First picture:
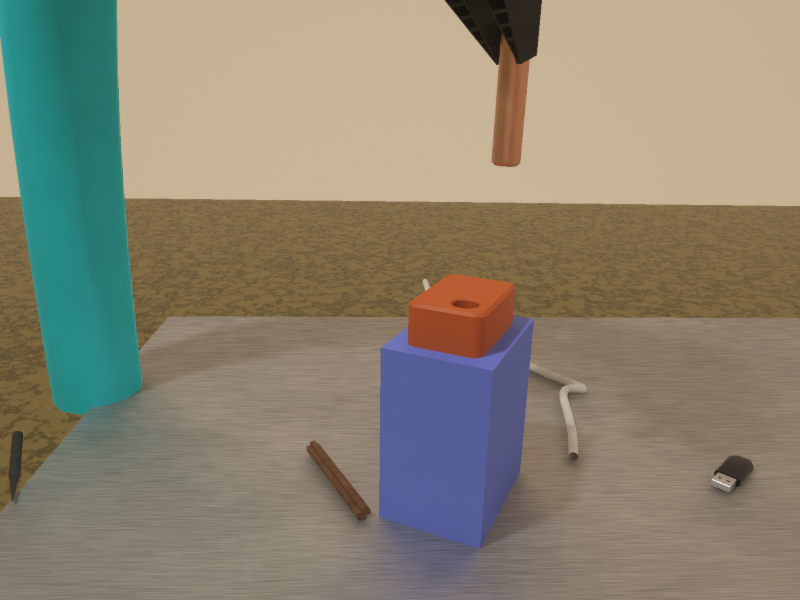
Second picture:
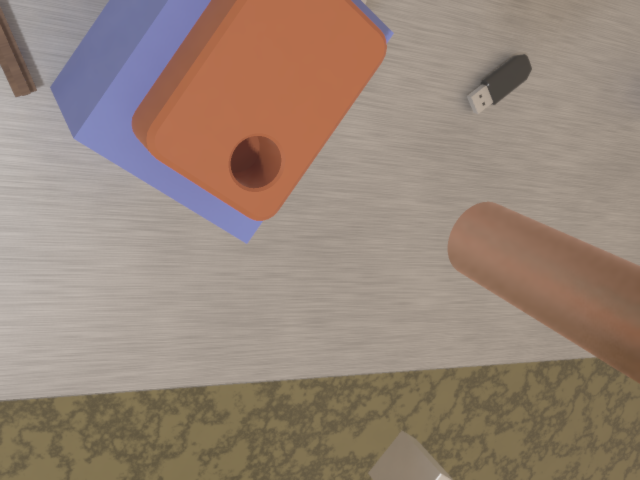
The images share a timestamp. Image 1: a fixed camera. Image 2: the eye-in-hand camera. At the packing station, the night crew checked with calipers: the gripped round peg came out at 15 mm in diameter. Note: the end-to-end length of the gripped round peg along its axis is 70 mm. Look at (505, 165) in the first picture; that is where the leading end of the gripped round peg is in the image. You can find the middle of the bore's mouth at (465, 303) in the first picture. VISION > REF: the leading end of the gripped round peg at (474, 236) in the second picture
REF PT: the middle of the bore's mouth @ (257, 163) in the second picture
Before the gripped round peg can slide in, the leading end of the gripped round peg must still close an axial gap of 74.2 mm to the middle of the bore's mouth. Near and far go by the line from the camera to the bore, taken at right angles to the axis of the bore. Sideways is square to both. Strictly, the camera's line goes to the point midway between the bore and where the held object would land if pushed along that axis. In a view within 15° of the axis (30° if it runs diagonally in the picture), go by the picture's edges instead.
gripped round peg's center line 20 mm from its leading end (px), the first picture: (508, 125)
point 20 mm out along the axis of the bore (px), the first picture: (467, 268)
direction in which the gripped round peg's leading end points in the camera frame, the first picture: [-0.03, 0.95, 0.32]
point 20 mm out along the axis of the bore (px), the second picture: (283, 181)
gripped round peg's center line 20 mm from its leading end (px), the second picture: (549, 275)
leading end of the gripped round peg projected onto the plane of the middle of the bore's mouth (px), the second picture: (315, 152)
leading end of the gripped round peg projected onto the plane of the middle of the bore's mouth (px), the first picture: (495, 300)
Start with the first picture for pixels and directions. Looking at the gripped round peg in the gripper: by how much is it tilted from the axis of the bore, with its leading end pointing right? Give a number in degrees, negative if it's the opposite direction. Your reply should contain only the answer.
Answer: -1
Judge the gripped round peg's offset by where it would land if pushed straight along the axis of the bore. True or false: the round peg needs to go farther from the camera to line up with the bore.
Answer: False
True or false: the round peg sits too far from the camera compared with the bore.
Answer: True
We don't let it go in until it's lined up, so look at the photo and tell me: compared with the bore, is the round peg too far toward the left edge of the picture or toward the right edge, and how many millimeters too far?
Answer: Toward the right edge, 16.4 mm
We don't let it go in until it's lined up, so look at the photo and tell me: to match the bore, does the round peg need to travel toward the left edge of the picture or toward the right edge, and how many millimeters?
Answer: Toward the left edge, 16.4 mm
